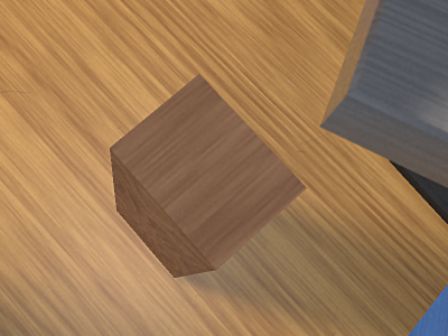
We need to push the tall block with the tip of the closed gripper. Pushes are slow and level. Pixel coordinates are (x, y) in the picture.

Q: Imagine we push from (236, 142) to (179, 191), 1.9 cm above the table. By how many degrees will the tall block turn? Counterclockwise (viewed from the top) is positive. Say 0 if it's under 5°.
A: 19
